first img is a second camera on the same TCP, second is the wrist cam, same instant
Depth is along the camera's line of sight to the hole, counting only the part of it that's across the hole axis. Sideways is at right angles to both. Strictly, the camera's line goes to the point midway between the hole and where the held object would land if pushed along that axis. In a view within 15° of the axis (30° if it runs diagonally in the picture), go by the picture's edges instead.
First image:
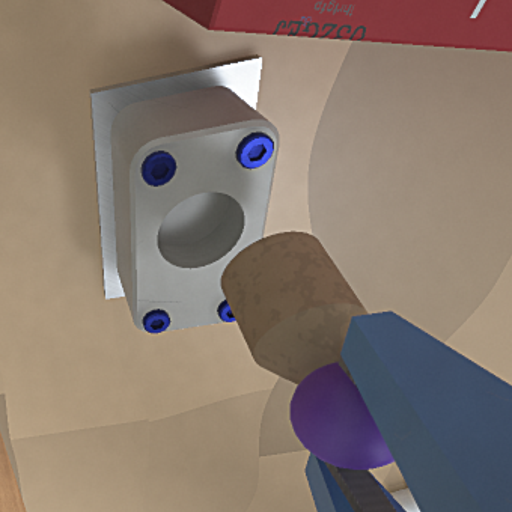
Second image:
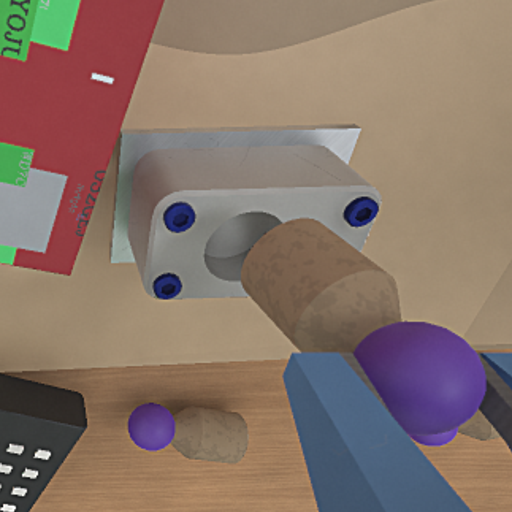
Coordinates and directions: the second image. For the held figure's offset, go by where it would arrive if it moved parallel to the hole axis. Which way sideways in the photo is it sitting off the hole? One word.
right
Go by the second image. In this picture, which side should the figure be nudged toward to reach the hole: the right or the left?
It should be nudged toward the left.
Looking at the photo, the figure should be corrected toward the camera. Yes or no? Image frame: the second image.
No
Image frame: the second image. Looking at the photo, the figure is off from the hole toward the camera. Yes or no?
Yes
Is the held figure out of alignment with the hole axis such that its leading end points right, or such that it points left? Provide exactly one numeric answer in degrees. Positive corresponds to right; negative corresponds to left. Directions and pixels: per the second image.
-8.8
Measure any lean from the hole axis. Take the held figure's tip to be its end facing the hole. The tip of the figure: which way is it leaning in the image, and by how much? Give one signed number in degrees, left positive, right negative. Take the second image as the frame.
8.8°
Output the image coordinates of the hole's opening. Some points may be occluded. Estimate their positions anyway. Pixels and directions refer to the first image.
x=200, y=232
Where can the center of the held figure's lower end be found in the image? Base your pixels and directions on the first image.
x=269, y=267
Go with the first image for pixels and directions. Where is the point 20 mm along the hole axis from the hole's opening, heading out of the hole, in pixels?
x=231, y=283
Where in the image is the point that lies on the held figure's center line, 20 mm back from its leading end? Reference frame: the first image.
x=313, y=347
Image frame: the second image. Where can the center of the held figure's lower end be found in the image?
x=283, y=259
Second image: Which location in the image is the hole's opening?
x=245, y=248
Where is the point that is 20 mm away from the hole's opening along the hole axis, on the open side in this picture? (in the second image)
x=279, y=301
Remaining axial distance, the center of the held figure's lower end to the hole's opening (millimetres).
17 mm
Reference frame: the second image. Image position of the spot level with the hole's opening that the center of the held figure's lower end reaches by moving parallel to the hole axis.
x=253, y=217
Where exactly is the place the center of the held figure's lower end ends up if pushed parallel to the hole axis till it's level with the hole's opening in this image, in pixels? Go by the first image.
x=238, y=225
